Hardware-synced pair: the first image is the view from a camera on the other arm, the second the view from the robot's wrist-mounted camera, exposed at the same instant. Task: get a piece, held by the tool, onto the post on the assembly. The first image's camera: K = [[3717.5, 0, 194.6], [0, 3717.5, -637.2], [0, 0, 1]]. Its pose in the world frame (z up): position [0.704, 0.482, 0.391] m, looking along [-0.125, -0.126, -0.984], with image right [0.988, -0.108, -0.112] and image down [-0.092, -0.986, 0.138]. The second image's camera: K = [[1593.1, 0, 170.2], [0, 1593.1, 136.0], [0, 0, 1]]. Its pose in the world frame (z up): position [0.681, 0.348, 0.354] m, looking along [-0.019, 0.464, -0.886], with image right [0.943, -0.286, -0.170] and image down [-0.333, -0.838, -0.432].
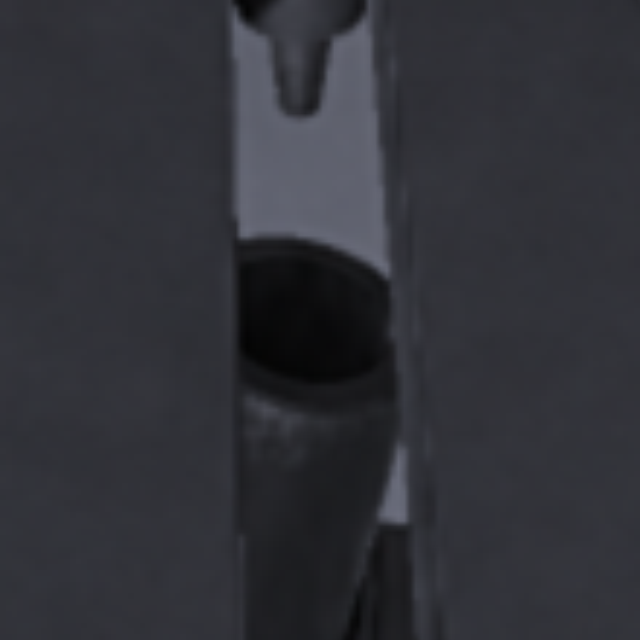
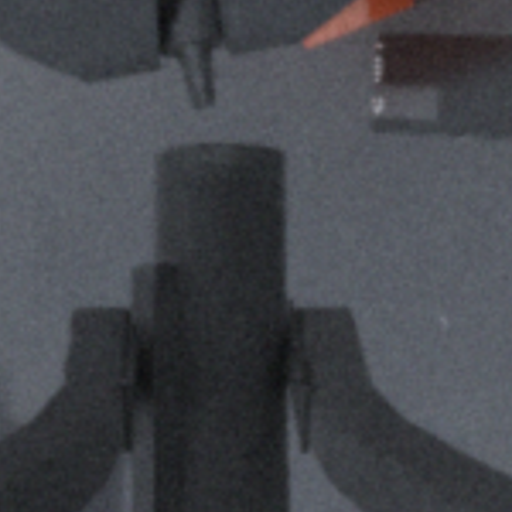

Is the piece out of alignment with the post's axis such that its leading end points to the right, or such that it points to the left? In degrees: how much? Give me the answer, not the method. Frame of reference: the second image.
11° right
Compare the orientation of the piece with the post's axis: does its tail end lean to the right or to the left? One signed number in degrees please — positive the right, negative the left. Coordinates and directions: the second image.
-11
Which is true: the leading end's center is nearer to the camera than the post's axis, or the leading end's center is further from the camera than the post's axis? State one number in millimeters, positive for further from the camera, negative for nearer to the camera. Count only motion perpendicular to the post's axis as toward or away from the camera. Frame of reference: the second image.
-8.6
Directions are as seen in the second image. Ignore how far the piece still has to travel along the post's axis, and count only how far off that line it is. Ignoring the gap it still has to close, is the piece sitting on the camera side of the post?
Yes
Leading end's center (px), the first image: (302, 318)
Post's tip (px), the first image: (298, 104)
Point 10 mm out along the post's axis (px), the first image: (296, 266)
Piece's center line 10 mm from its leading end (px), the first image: (260, 473)
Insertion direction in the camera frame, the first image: [0.00, -0.90, -0.44]
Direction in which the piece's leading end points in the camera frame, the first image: [0.19, -0.87, -0.45]
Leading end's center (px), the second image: (219, 152)
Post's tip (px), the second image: (204, 107)
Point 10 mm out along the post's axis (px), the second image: (224, 205)
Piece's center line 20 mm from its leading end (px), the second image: (220, 370)
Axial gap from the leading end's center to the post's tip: 6.0 mm
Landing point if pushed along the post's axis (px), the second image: (206, 89)
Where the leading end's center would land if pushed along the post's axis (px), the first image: (304, 217)
